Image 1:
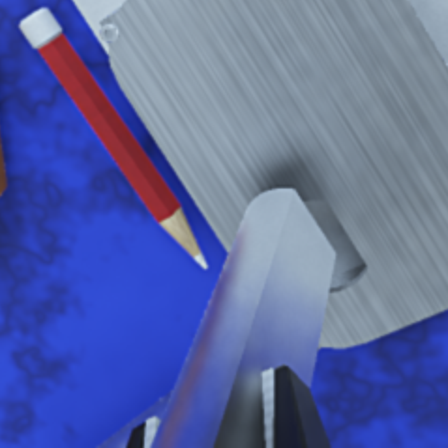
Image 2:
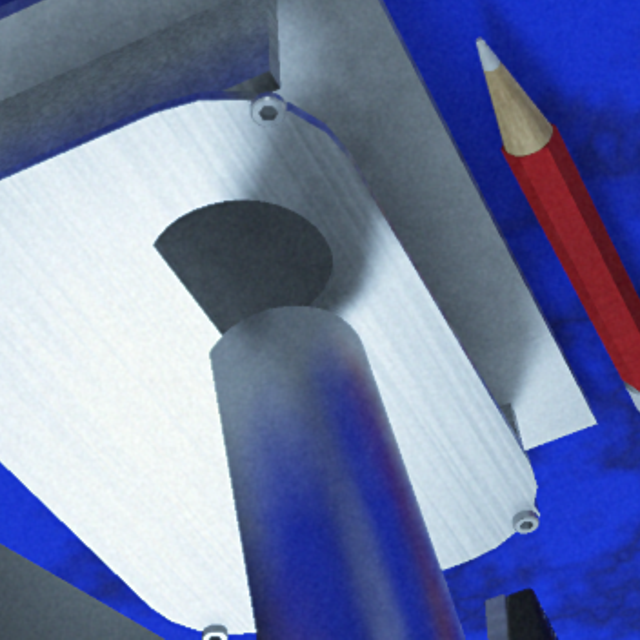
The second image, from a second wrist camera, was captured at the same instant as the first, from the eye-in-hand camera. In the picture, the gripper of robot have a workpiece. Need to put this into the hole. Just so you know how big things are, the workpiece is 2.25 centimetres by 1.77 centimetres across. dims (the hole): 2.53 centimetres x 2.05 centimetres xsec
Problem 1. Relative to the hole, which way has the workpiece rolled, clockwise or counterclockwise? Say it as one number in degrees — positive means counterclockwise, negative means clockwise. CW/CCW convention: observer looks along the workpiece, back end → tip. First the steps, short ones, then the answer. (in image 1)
Across its tip, its midline runs from (265, 237) to (320, 216)
Matched to the hole, that would run from (265, 237) to (320, 216)
So it's rolled about 0°
=> 0
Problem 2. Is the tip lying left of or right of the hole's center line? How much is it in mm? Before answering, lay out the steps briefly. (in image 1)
Tip at (292, 227), hole at (319, 247)
Gap along the axis ≈ 7.9 mm
Pushed straight in, it lands at (294, 209)
Its miss has a component of 27.7 px left
Scale that way ≈ 4.16 px/mm
Offset = 27.7 / 4.16 = 6.7 mm
=> 6.7 mm left
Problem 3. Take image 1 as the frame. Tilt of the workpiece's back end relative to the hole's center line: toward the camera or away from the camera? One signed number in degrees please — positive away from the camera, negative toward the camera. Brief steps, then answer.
Tip at (292, 227)
50 mm back along its center line: (237, 414)
If it were straight, that would be at (275, 391)
The difference has a component of 31.7 px away from the camera
At about 5.14 px/mm, that's 31.7 / 5.14 = 6.2 mm
Its back end leans asin(6.2 / 50) = 7° that way, so its tip points toward the camera
=> 7
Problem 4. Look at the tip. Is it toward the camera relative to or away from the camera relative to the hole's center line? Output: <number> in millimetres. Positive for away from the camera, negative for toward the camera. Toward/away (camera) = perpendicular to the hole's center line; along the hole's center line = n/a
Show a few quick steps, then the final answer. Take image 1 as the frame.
Image 1: tip at (292, 227), hole at (319, 247)
Image 2: tip at (282, 368), hole at (240, 273)
Let g be the gap along the axis, d the offset away from image 1's camera, and s the offset to the right in image 1
s ≈ -6.7 mm
In image 1 it looks -4.0 mm out along the axis: 0.53 g + 0.85 d + 0.03 s = -4.0
In image 2 it looks 12.8 mm out along the axis: 0.67 g - 0.74 d - 0.07 s = 12.8
Solving: g = 8.0 mm, d = -9.4 mm
=> -9.4
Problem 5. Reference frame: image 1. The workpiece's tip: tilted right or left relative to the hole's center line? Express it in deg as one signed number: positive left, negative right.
-7
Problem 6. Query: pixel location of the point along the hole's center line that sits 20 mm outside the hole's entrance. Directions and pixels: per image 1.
(318, 299)
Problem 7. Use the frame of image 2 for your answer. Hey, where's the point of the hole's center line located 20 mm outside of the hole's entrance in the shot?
(239, 386)
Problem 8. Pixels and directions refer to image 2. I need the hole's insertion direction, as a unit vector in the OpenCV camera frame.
[-0.11, -0.56, 0.82]
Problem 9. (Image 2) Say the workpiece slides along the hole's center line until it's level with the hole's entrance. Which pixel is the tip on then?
(281, 326)
